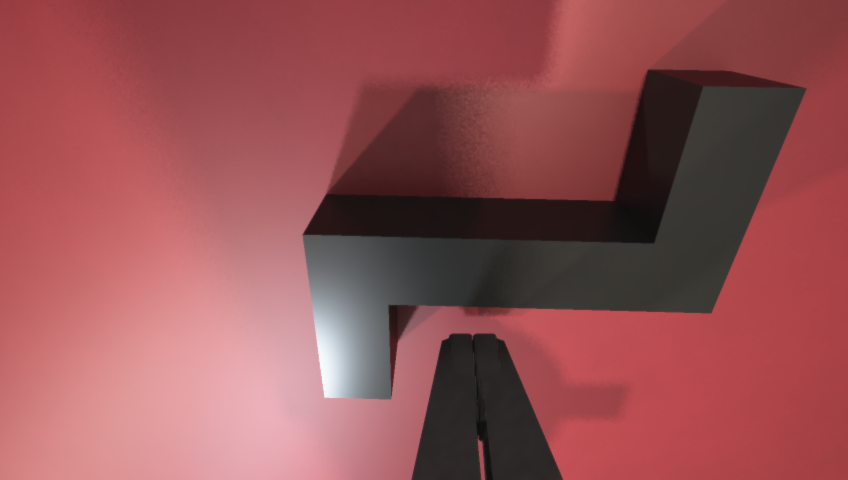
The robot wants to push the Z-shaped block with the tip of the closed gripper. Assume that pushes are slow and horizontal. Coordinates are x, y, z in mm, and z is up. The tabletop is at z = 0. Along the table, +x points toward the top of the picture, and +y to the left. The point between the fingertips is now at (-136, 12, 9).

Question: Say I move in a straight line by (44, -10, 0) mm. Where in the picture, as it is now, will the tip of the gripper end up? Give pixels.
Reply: (523, 211)

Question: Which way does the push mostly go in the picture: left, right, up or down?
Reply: up

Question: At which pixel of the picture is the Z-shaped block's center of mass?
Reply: (507, 250)

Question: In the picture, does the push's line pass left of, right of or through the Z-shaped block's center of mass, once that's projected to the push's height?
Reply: Through it

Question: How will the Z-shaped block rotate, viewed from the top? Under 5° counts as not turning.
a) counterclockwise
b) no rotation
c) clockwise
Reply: b

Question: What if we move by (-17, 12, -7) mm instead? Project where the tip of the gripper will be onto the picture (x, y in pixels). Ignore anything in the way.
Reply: (430, 368)
